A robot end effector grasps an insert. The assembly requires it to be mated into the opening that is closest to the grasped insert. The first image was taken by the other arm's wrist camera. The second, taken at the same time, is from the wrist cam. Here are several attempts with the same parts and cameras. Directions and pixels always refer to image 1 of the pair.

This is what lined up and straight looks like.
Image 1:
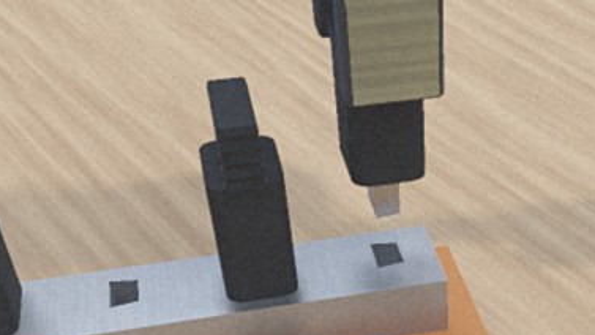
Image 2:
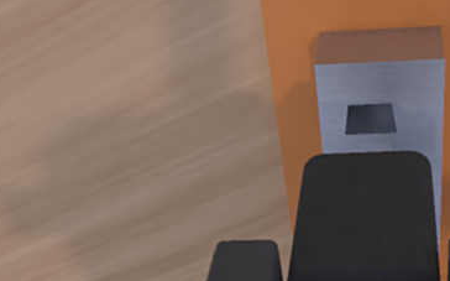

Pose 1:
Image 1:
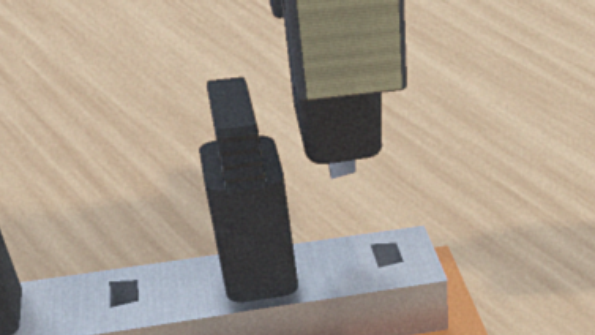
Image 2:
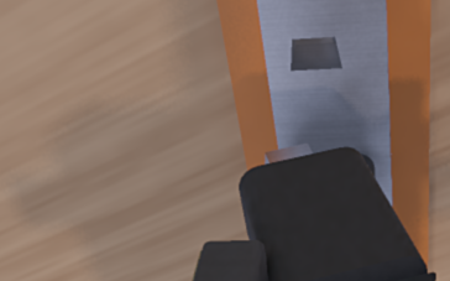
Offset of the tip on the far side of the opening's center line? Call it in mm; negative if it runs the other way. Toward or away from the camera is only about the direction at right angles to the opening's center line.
3.0

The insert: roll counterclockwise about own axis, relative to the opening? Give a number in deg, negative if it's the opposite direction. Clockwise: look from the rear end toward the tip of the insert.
0

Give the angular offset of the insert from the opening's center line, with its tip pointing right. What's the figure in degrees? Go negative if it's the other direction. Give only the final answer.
-1
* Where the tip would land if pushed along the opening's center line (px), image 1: (347, 249)

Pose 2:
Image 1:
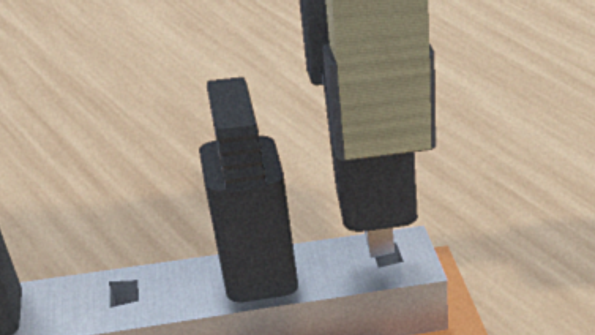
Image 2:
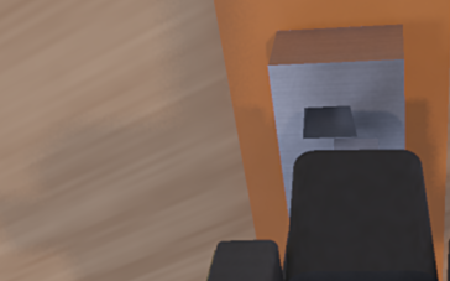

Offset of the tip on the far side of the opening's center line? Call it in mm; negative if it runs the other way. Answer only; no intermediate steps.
-6.0

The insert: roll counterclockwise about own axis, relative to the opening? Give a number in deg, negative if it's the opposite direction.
-4

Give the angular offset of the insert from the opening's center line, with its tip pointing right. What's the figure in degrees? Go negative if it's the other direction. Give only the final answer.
1
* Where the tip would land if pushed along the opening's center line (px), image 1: (381, 267)

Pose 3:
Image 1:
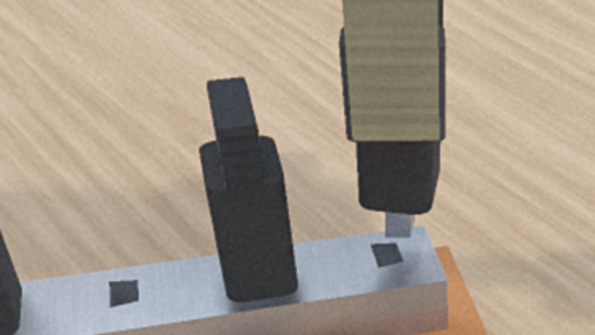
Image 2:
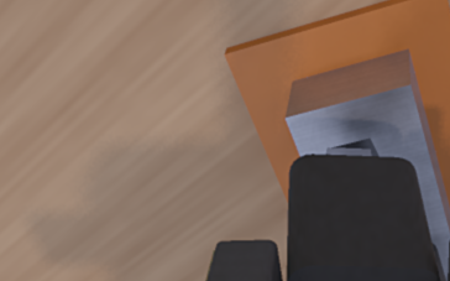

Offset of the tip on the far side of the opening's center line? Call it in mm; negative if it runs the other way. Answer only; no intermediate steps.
0.6

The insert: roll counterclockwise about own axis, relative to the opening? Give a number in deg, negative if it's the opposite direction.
-21

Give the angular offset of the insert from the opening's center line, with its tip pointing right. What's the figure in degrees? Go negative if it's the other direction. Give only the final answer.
-1
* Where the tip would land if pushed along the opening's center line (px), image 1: (401, 252)

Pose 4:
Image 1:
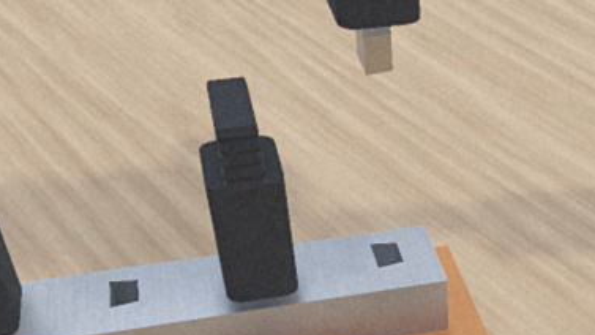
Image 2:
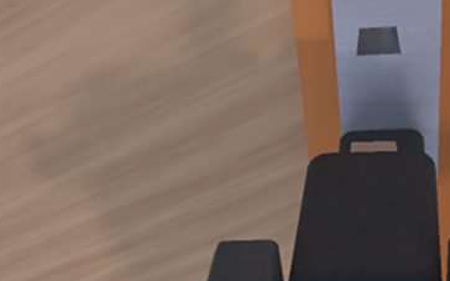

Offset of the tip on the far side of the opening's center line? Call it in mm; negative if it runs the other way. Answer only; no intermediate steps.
0.0

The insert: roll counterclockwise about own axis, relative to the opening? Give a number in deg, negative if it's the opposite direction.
0

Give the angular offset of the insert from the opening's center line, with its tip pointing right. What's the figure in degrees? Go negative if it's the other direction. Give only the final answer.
0
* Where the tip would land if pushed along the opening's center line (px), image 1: (386, 254)
